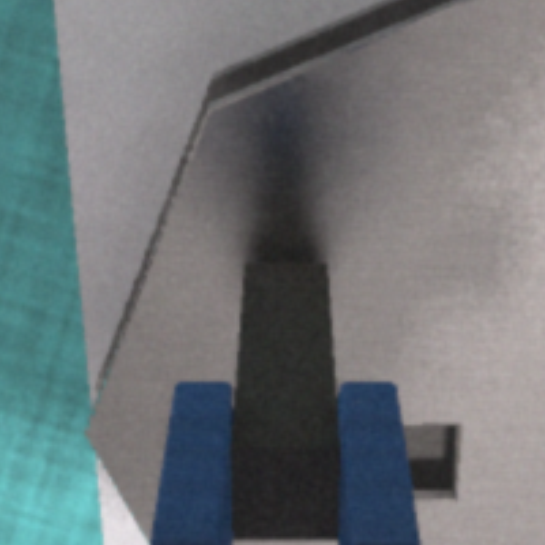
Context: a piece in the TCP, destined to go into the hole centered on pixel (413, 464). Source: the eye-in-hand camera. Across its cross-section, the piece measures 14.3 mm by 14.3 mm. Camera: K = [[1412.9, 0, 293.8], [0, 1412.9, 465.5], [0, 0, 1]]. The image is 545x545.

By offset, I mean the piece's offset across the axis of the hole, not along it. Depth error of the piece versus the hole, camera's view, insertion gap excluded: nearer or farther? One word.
nearer
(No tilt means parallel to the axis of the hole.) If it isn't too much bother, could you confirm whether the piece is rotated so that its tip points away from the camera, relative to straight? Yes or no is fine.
Yes
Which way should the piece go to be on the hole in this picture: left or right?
right
